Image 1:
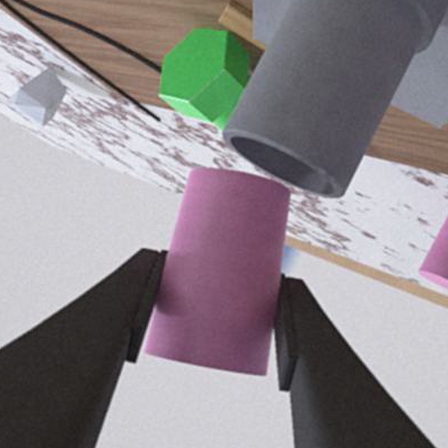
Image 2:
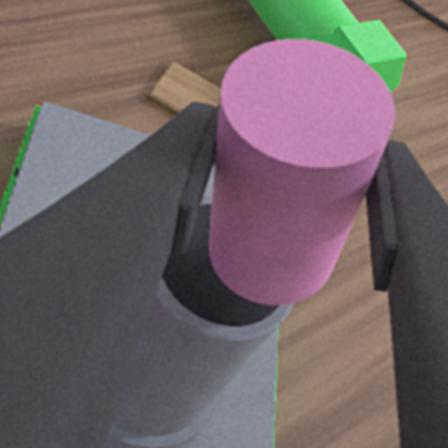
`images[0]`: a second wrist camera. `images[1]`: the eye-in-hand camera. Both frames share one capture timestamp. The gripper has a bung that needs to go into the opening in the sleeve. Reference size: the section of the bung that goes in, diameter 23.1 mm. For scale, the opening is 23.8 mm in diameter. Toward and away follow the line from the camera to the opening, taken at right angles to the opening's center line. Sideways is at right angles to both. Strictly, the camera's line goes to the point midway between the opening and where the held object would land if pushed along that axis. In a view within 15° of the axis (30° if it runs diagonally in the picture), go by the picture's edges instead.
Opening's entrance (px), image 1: x=281, y=166
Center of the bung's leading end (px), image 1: x=240, y=183
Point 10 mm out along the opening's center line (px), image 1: x=259, y=209
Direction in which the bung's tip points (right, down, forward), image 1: [0.19, -0.97, 0.17]
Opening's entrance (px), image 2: x=223, y=262
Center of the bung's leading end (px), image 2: x=272, y=248
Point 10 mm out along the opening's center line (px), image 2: x=247, y=229
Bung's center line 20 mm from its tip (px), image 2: x=291, y=173
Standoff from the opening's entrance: 7 mm
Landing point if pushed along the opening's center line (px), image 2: x=255, y=270
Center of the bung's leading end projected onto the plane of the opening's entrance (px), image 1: x=255, y=153
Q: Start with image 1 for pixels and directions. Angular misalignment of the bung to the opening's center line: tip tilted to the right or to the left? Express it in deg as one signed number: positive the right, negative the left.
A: -16
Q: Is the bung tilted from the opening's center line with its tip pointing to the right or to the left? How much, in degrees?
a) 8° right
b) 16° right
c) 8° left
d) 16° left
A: d
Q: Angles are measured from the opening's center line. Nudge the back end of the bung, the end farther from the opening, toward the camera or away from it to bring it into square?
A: Away from it
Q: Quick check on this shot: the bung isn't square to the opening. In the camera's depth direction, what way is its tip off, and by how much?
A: Away from the camera, 3°
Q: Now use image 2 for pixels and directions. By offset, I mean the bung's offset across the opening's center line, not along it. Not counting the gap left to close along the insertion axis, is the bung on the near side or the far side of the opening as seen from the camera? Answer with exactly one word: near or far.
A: far
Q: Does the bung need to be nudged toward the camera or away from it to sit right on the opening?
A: Toward it
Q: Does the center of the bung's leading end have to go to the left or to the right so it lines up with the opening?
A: Left
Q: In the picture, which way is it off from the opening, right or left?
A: right
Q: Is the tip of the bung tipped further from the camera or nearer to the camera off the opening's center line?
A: Further
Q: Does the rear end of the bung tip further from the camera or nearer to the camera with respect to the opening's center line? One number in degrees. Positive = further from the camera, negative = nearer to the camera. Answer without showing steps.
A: -9
